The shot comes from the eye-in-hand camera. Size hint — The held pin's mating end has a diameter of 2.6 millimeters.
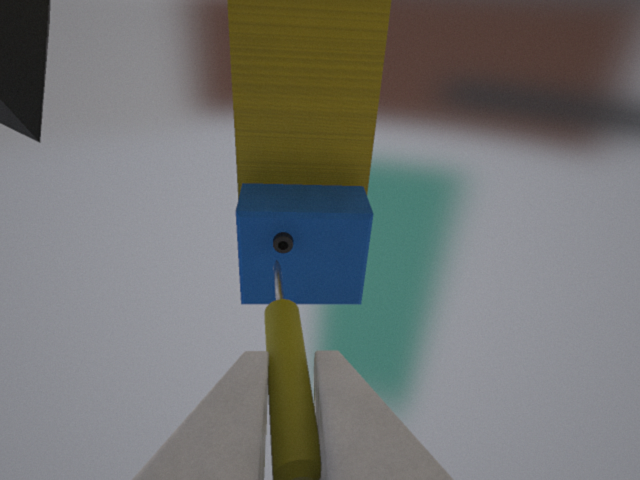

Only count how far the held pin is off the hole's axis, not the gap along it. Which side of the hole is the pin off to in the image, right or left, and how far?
Left, 2.1 mm
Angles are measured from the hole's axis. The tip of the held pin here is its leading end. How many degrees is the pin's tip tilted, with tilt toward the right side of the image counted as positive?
-5°
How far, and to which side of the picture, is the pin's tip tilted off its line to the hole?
5° to the left
